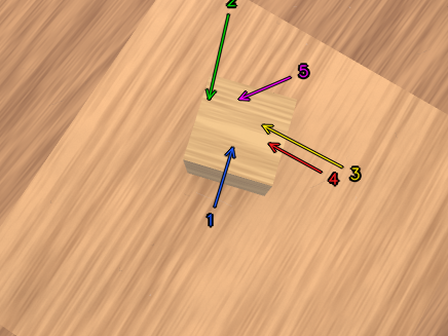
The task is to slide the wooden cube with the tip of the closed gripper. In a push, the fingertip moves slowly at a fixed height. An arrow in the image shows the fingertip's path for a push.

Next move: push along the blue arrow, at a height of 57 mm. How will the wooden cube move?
It slides along with almost no turn.
